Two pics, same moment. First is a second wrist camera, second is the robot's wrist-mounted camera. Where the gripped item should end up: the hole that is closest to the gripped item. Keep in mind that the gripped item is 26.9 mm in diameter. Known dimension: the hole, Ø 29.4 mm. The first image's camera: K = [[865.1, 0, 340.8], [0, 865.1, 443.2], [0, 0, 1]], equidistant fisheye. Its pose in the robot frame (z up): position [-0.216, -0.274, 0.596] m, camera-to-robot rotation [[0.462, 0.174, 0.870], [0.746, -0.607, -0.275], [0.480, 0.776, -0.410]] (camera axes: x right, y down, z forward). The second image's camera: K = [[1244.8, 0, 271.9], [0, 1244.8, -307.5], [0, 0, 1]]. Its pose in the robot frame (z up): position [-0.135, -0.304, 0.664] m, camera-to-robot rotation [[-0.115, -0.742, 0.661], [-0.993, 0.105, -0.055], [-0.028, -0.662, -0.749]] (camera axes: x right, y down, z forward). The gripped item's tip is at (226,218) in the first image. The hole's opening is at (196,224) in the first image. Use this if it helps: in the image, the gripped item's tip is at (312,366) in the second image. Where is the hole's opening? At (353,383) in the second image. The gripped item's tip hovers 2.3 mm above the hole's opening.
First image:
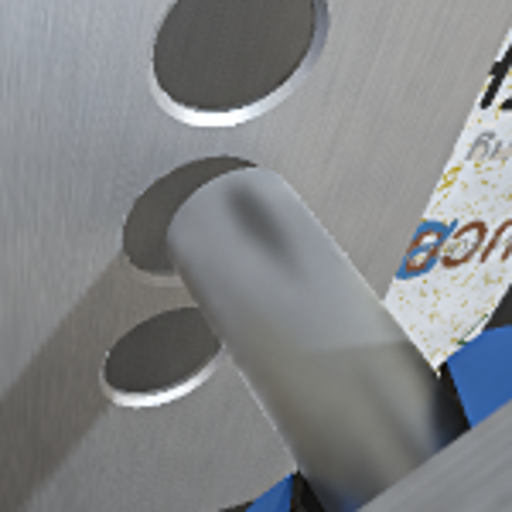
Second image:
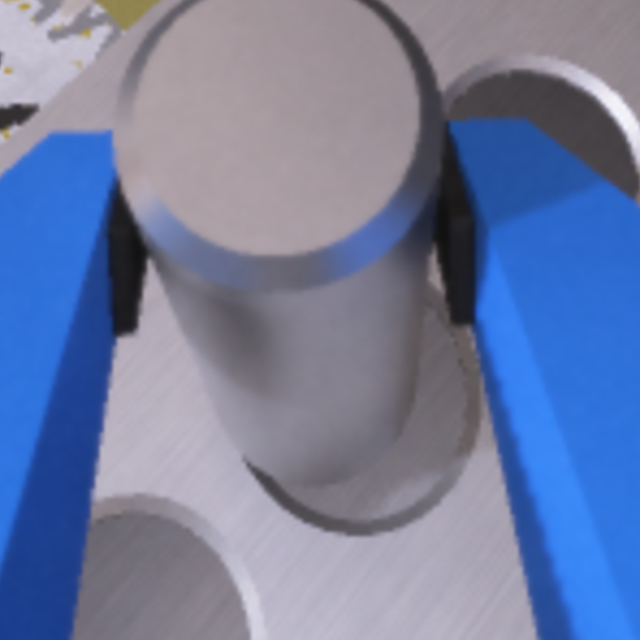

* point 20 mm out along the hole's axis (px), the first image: (239,296)
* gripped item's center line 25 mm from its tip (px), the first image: (288,306)
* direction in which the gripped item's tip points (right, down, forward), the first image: [-0.51, -0.76, 0.41]
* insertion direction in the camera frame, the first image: [-0.48, -0.78, 0.41]
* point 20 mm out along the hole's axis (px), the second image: (357,341)
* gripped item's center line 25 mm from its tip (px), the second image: (304,310)
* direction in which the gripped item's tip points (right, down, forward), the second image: [0.06, 0.66, 0.75]
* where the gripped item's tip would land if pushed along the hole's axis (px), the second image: (312,371)
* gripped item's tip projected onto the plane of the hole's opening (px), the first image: (221,211)

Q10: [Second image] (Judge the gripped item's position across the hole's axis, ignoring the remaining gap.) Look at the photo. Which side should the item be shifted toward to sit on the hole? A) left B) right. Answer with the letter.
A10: B

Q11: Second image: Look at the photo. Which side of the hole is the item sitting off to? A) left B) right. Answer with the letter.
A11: A

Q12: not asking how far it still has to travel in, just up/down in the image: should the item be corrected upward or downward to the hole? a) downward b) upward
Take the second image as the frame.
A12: a

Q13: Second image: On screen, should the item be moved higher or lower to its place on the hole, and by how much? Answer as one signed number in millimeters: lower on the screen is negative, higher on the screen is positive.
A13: -1.5 mm

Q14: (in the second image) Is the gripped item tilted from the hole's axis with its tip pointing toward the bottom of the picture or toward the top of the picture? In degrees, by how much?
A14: 0.0°

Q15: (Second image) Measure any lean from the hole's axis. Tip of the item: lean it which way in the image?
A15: Left
